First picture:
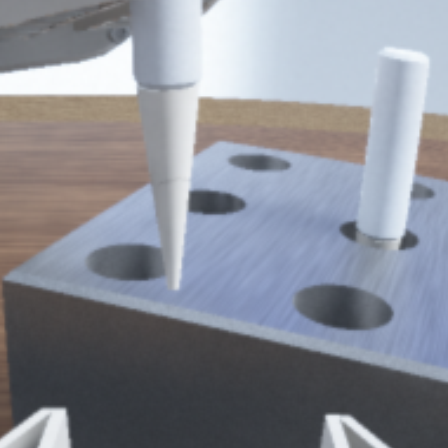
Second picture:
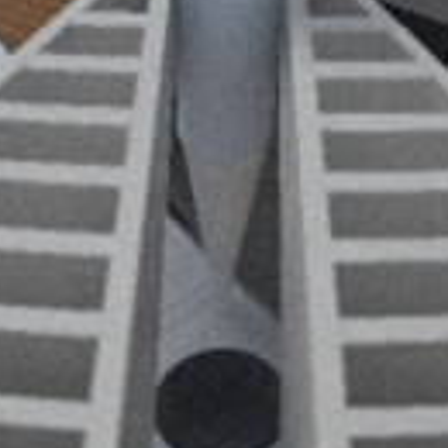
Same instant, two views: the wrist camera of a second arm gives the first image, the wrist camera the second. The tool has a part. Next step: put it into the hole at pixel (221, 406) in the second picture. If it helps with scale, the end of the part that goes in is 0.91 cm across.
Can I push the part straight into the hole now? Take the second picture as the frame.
Not yet. Tilt the part's upper end 4° to the left, pivoting on its tip. Shift the part 15.5 mm nearer to the camera. Then slide it straight in.
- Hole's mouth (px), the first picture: (132, 261)
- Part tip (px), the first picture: (173, 287)
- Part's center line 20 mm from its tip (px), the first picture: (170, 166)
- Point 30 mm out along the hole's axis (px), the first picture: (136, 91)
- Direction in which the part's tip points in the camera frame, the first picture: [0.02, 0.85, 0.52]
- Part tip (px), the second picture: (221, 292)
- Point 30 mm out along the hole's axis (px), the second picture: (203, 278)
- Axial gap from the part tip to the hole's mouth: 1.6 mm
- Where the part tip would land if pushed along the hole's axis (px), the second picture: (221, 298)
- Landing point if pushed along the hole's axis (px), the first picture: (172, 296)
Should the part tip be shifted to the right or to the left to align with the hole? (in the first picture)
Left
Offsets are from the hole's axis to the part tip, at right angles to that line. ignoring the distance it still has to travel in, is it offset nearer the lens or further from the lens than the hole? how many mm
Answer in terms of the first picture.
nearer the lens, 14.0 mm
